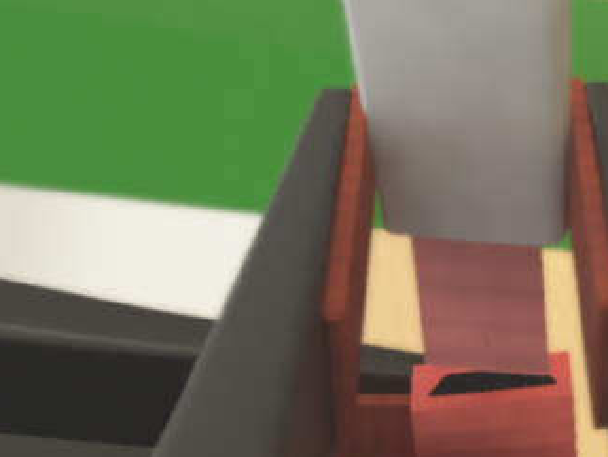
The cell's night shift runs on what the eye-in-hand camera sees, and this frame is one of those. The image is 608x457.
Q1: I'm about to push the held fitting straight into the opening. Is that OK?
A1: Not yet. Turn the held fitting 14° counterclockwise, as seen from its tail end. Shift the held fitting 2.3 mm away from the camera. Then slide it straight in.

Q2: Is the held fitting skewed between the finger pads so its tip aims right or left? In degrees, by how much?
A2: Right, 4°
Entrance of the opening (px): (492, 380)
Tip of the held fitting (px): (490, 361)
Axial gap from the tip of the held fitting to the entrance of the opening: 5.0 mm
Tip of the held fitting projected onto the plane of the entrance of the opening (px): (493, 394)
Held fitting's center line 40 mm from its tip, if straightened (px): (463, 64)
